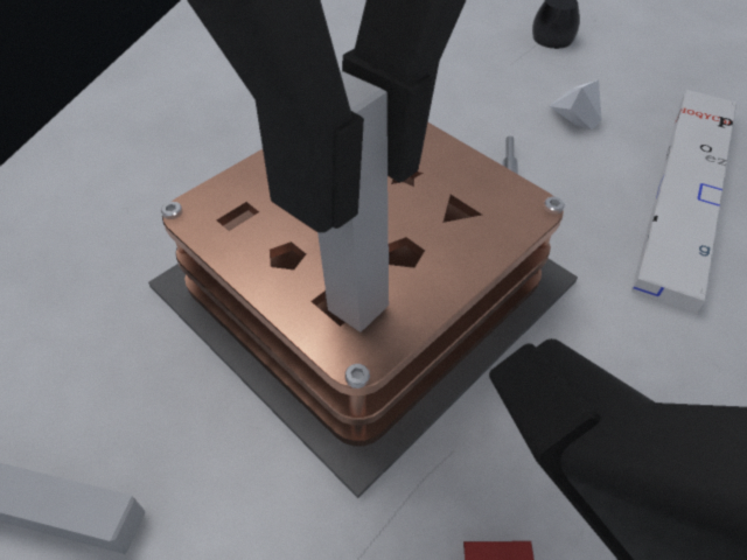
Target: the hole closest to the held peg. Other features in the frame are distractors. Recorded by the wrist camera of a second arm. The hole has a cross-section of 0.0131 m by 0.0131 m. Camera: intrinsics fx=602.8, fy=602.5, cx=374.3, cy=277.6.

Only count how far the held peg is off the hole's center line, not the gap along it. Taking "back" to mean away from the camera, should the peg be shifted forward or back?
back
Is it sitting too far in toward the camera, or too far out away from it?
Too far in toward the camera
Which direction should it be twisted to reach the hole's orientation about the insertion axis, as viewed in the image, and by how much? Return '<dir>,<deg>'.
clockwise,4.3
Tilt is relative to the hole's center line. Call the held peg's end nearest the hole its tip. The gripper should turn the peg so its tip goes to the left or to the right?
So the tip goes to the left.
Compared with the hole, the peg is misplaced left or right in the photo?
Right
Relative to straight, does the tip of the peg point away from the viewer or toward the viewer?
toward
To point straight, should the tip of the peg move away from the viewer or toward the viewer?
away
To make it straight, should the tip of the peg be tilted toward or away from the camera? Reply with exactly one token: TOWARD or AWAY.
AWAY
